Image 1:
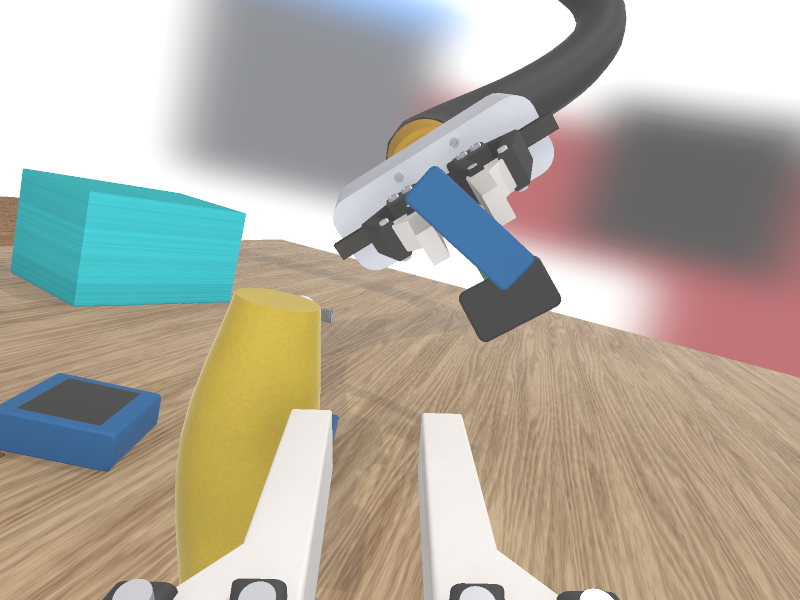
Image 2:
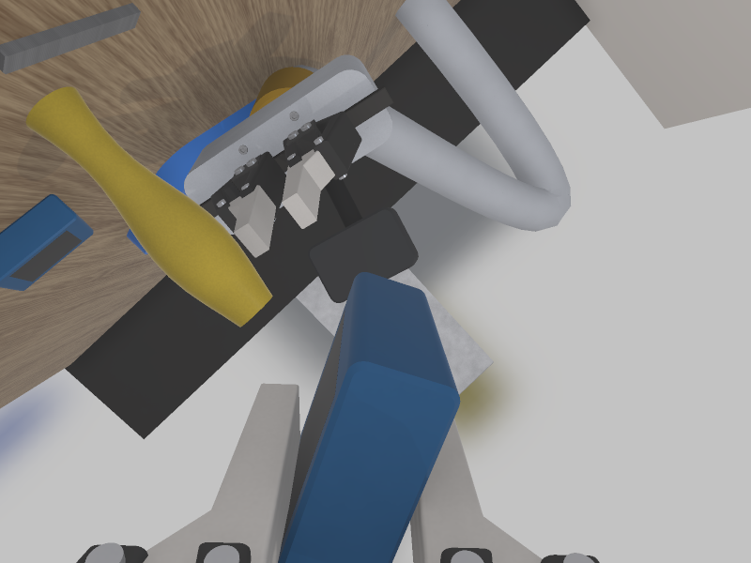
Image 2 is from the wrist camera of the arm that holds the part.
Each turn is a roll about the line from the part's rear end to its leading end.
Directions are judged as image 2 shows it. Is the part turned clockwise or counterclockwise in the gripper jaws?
clockwise

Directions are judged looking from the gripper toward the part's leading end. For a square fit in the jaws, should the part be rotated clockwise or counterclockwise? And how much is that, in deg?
counterclockwise, 17 deg
